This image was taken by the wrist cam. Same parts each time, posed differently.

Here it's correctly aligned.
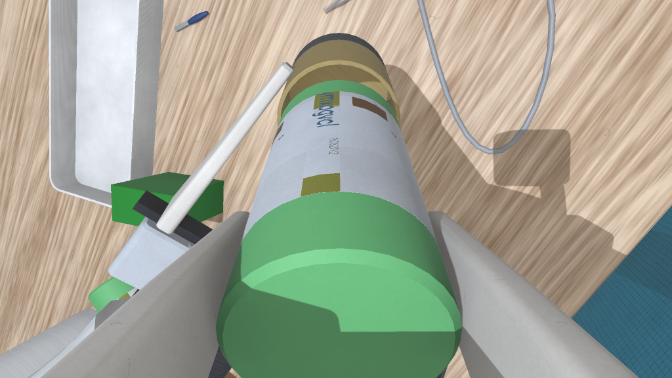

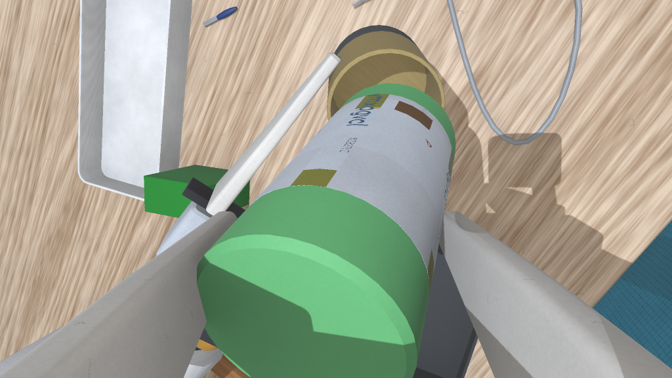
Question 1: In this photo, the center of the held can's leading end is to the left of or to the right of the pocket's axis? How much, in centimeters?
0.10 cm left
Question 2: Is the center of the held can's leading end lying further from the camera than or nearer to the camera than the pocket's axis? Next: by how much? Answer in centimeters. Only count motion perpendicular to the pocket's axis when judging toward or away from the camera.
0.30 cm further
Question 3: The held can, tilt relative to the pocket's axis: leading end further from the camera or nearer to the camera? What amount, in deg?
6 deg further
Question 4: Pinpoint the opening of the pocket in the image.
x=385, y=110
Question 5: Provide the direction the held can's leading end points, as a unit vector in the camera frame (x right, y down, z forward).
[0.31, -0.50, 0.81]
